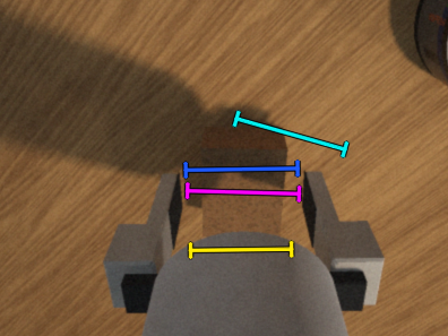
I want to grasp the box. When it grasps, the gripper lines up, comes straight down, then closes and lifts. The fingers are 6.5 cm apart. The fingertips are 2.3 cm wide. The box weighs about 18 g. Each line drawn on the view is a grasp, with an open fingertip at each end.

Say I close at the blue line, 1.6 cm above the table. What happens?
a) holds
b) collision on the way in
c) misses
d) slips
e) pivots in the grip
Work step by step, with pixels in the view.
Open fingertips: (185, 170) and (297, 168)
Way in: clear.
The fingers overlap it by 0.9 cm from their tips.
Width at the pads: 4.7 cm
Once gripped, the pads press on it head-on.
Weight: about 18 g
Center of mass: (242, 182), 1.2 cm horizontally from the middle of where it's gripped
The pads can hold that.
Answer: a
